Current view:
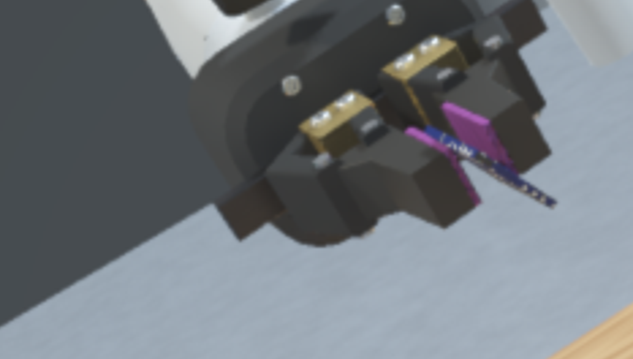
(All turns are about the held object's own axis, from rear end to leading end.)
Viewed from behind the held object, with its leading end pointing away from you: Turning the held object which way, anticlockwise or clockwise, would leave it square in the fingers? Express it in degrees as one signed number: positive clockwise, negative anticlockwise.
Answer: -26

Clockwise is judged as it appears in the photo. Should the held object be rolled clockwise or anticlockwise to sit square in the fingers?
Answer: Clockwise

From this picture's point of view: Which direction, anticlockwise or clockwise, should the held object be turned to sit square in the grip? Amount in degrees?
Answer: Clockwise, 26 degrees

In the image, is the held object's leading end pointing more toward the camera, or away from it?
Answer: Toward
